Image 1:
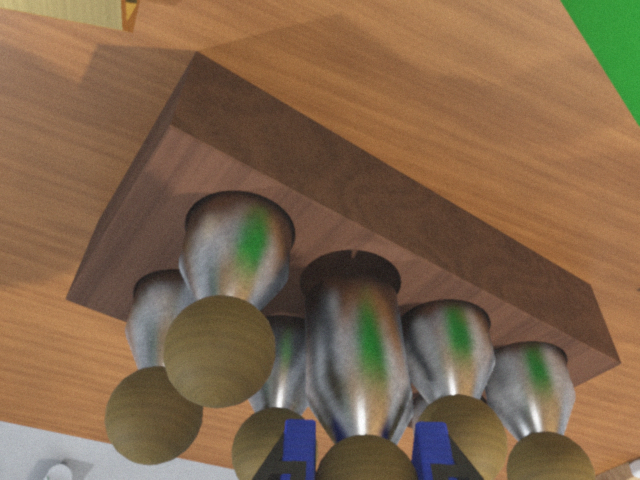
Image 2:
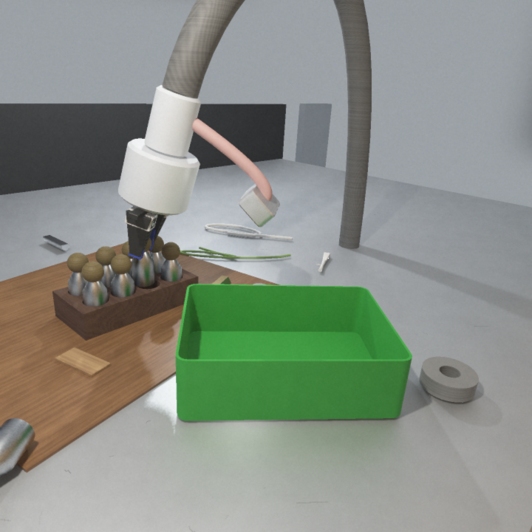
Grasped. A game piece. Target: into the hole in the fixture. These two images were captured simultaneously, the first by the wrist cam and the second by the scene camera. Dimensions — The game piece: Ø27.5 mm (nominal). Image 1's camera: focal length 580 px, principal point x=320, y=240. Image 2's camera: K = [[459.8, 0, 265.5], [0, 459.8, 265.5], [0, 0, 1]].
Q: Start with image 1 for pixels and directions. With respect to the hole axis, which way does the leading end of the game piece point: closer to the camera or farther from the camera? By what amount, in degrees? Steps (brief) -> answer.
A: Leading end at x=350, y=302
50 mm back along its center line: x=364, y=469
If it were straight, that would be at x=353, y=469
The difference has a component of 0.3 px closer to the camera
At about 1.77 px/mm, that's 0.3 / 1.77 = 0.2 mm
Its back end leans asin(0.2 / 50) = 0° that way
So: 0°

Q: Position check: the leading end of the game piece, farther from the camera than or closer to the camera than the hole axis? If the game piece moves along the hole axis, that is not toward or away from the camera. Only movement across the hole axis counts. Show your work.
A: Image 1: leading end at x=350, y=302, hole at x=350, y=284
Image 2: leading end at x=143, y=282, hole at x=148, y=284
Let g be the gap along the axis, d the offset away from image 1's camera, and s the offset to the right in image 1
s ≈ 0.1 mm
In image 1 it looks 5.3 mm out along the axis: 0.77 g + 0.64 d = 5.3
In image 2 it looks -5.4 mm across the axis (right is positive): -0.94 d - 0.34 s = -5.4
Solving: g = 2.1 mm, d = 5.7 mm
So: Farther

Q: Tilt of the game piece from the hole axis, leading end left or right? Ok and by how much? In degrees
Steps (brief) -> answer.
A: Leading end at x=350, y=302
50 mm back along its center line: x=364, y=469
If it were straight, that would be at x=353, y=469
The difference has a component of 10.7 px right
At about 4.25 px/mm, that's 10.7 / 4.25 = 2.5 mm
Its back end leans asin(2.5 / 50) = 3° that way, so its leading end points left
So: 3° left

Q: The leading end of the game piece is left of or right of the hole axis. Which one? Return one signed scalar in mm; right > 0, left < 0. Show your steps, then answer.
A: Leading end at x=350, y=302, hole at x=350, y=284
Gap along the axis ≈ 2.1 mm
Pushed straight in, it lands at x=350, y=296
Its miss has a component of 0.4 px right
Scale that way ≈ 3.39 px/mm
Offset = 0.4 / 3.39 = 0.1 mm
So: 0.1

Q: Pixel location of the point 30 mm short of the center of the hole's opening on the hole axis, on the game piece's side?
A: x=351, y=374

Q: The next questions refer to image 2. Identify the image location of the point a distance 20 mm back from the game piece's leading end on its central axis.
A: x=143, y=268

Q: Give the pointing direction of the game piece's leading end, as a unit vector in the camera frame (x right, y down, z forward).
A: [-0.05, 0.90, 0.42]

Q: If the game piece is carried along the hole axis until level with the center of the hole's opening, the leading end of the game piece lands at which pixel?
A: x=144, y=283
